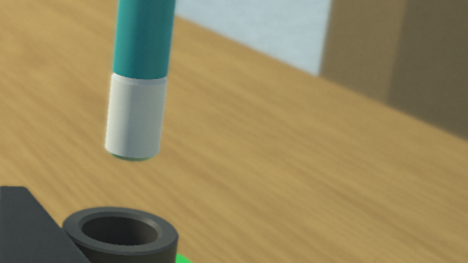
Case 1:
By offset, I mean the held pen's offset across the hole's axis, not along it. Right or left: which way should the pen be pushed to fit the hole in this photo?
It should be pushed to the left.
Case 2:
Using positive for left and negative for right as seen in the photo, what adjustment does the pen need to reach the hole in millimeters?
+0.6 mm
